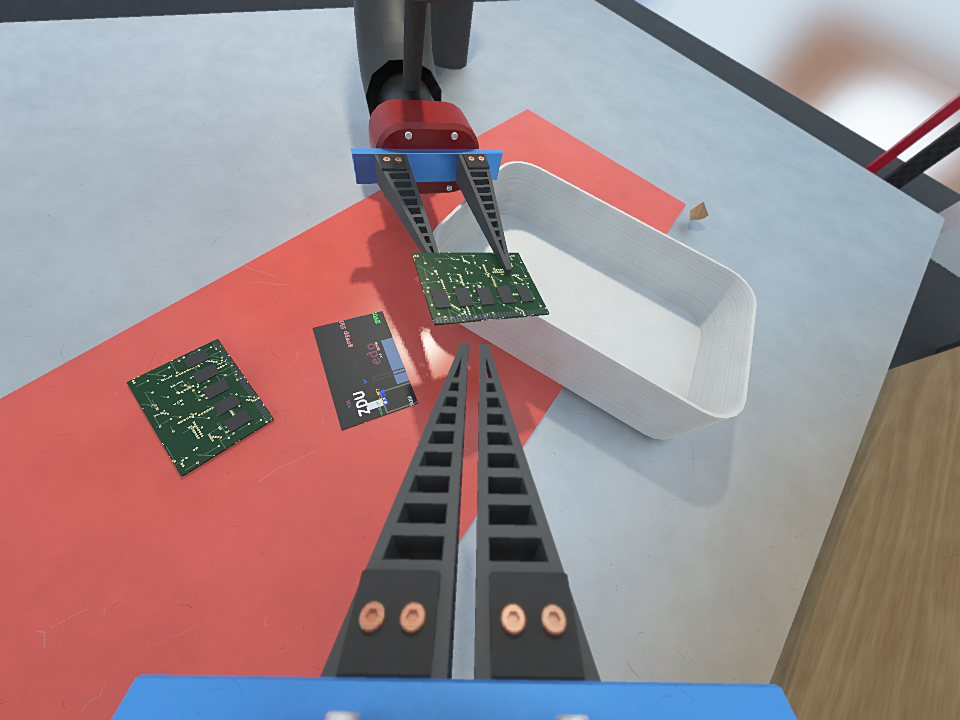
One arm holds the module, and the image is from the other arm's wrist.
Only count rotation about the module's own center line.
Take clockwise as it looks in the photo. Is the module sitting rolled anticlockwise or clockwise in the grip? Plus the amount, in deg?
7.3 degrees clockwise

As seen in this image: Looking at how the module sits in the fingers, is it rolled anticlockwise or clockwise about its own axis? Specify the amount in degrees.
7.3 degrees clockwise

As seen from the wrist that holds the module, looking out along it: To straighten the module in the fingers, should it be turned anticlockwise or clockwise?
clockwise
